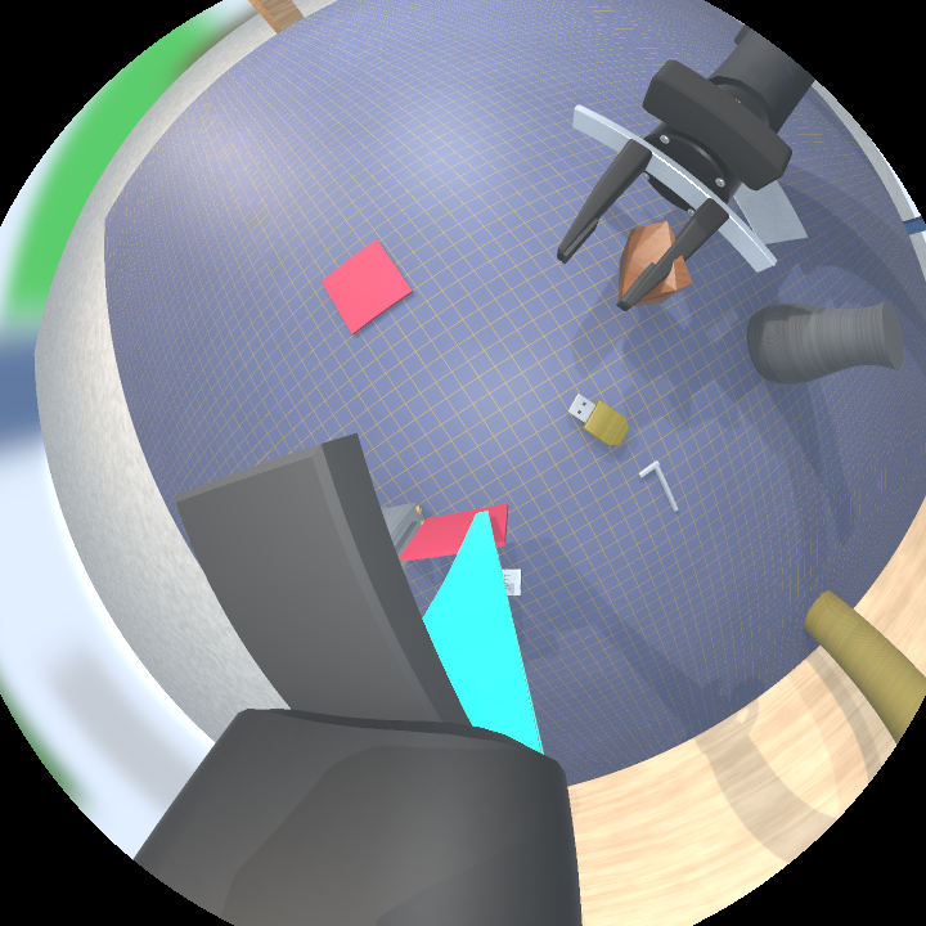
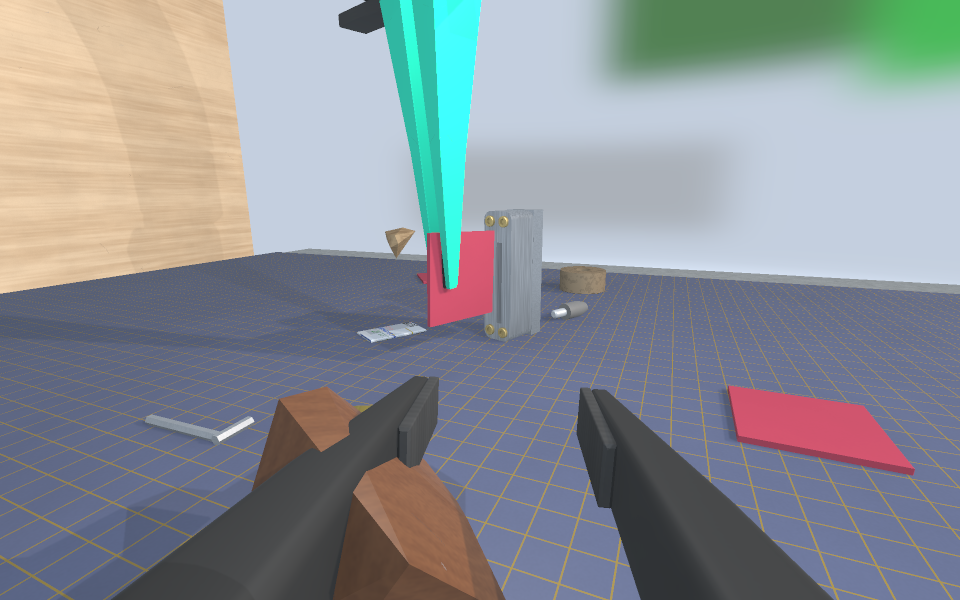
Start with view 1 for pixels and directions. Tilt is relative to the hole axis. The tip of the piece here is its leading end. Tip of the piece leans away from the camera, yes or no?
Yes
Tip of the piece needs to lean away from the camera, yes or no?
No
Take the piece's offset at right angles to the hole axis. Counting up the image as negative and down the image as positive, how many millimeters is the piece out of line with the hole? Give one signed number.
+2.5 mm
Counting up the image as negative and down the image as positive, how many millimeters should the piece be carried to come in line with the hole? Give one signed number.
-2.5 mm
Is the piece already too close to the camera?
Yes
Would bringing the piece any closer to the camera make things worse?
Yes
